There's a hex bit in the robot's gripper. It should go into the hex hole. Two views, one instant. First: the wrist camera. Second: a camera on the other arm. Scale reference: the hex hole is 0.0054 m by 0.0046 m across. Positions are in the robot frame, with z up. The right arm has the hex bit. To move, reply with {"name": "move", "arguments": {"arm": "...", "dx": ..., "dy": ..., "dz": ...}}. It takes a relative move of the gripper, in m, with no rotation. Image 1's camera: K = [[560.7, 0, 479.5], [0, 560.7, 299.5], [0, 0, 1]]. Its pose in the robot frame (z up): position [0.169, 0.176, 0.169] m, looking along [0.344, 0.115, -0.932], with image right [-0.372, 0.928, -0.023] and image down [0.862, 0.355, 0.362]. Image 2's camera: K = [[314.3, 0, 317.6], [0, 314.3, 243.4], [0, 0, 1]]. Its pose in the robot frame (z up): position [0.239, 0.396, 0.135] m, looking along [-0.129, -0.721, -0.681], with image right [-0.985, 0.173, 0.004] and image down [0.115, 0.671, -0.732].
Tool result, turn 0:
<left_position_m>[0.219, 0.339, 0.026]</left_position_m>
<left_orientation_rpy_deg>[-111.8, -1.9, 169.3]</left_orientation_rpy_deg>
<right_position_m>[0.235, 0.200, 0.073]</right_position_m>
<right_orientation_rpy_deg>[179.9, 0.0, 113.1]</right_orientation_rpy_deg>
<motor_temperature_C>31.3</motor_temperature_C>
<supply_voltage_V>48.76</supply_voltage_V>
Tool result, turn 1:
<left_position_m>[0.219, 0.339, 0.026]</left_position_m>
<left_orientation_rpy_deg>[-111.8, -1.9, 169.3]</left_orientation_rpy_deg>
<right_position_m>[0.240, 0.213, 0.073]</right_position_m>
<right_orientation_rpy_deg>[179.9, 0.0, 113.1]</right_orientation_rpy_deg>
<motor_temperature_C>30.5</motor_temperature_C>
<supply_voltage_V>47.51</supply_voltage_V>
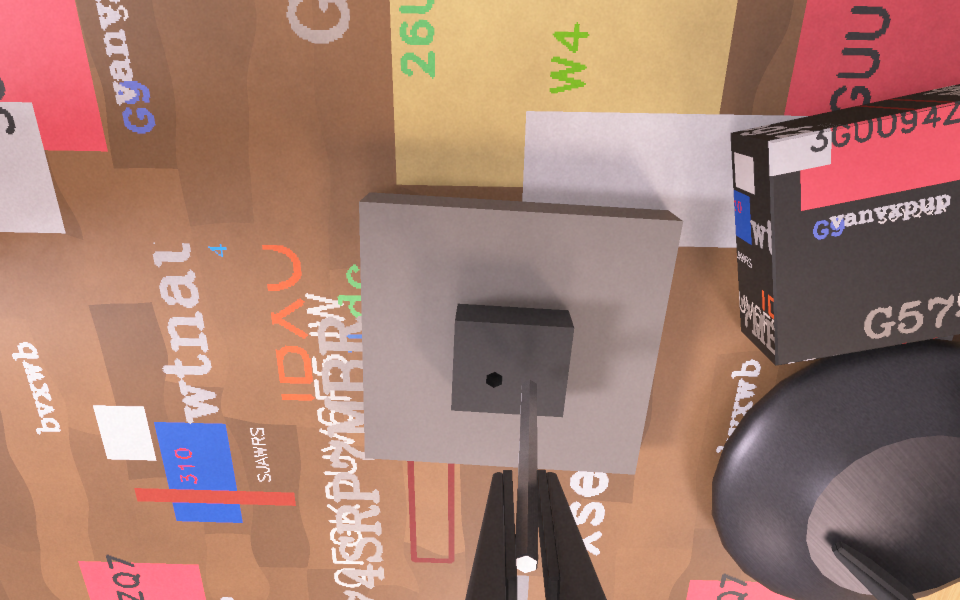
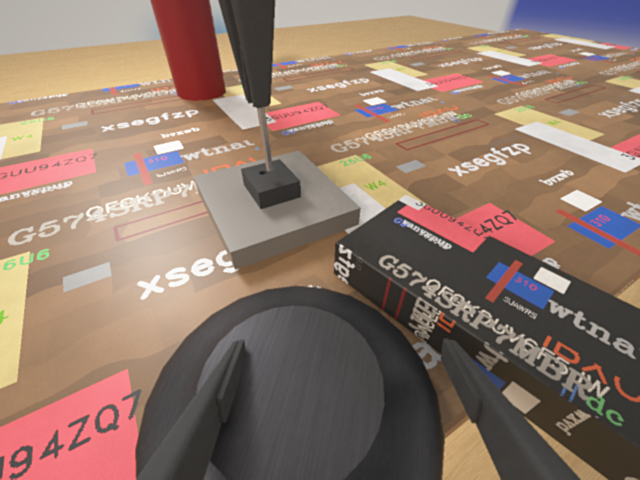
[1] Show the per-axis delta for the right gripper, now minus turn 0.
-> [0.005, 0.013, 0.000]

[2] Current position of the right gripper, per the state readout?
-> [0.240, 0.213, 0.073]

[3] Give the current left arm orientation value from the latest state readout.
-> [-111.8, -1.9, 169.3]

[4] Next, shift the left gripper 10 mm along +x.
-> {"name": "move", "arguments": {"arm": "left", "dx": 0.010, "dy": 0.000, "dz": 0.000}}
